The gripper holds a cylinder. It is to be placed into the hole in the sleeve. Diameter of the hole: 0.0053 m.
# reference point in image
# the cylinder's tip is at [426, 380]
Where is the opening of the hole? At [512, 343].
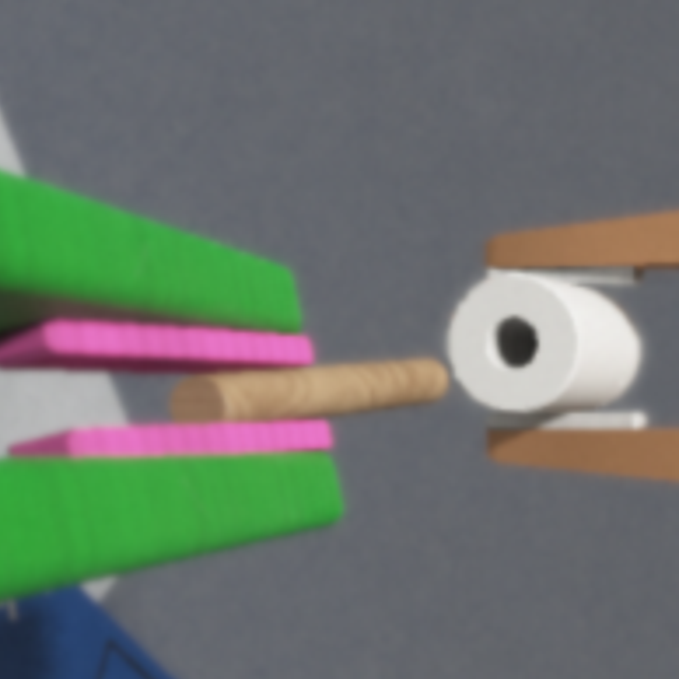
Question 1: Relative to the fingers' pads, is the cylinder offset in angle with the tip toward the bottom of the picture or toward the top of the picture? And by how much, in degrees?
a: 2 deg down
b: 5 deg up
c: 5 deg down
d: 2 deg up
d
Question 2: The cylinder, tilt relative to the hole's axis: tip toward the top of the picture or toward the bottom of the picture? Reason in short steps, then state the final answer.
Tip at [426, 380]
30 mm back along its center line: [302, 394]
If it were straight, that would be at [307, 377]
The difference has a component of 17.2 px toward the bottom of the picture
At about 13.24 px/mm, that's 17.2 / 13.24 = 1.3 mm
Its back end leans asin(1.3 / 30) = 2° that way, so its tip points toward the top of the picture
=> up
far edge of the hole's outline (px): [487, 341]
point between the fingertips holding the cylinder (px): [293, 398]
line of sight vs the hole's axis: 15 deg
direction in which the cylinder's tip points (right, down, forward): [0.26, -0.04, 0.96]
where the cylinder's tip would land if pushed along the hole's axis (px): [506, 383]
